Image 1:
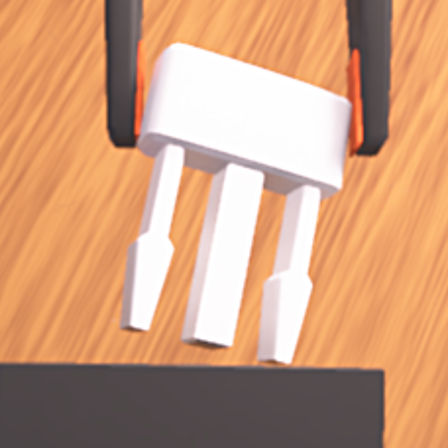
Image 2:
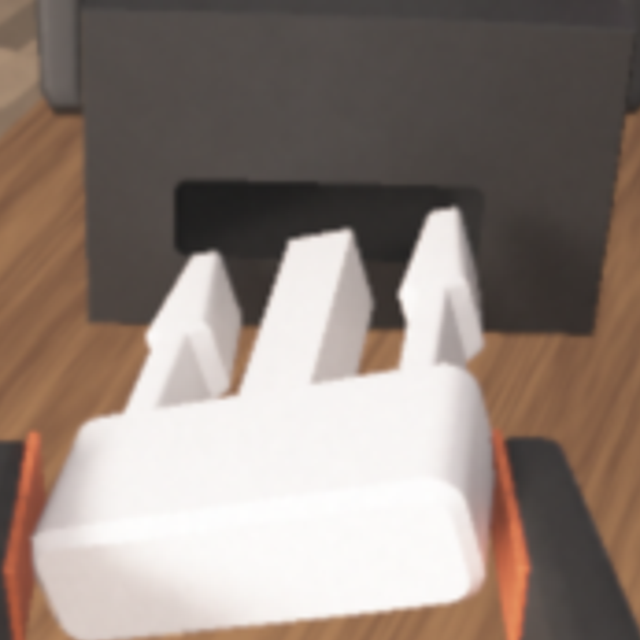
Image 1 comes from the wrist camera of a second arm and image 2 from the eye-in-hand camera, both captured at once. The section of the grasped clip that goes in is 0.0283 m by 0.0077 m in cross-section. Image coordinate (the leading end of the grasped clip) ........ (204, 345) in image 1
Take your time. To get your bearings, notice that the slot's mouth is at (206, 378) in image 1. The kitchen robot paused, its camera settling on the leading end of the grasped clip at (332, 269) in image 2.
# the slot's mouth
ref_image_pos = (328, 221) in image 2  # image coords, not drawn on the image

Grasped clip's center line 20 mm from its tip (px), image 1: (229, 219)
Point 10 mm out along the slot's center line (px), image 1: (207, 310)
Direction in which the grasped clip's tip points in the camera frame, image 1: [-0.19, 0.98, -0.05]
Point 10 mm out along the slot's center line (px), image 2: (333, 274)
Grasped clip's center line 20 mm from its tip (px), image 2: (299, 388)
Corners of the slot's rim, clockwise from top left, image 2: (174, 178), (486, 187), (478, 264), (173, 256)
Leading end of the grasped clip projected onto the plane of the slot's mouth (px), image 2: (330, 243)
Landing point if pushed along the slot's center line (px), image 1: (204, 379)
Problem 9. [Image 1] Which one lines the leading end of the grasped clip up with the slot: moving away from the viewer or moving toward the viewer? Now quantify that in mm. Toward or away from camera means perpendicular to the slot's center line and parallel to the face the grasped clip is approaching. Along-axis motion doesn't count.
Toward, 2 mm
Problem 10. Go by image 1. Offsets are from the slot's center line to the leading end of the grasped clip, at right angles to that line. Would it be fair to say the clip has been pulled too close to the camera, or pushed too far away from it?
pushed
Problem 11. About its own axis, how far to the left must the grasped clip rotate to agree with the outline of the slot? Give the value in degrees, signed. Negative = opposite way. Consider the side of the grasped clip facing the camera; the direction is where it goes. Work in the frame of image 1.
18
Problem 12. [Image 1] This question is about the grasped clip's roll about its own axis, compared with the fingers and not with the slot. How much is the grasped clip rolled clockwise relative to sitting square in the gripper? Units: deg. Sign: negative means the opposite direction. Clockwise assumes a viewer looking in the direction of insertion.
-16
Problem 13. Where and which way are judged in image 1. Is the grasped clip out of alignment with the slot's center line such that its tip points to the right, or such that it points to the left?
Left
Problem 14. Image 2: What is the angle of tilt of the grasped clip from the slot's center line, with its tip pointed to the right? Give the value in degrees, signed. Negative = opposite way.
10
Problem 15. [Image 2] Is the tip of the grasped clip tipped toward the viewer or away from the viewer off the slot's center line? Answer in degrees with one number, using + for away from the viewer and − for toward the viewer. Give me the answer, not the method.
1
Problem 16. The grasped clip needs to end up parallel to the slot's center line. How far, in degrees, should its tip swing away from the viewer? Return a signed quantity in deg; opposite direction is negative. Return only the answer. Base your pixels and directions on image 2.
-1
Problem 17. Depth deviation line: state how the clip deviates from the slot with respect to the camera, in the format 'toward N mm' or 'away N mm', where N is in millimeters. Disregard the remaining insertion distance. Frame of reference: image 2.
away 2 mm
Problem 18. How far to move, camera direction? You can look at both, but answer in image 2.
2 mm toward the camera.
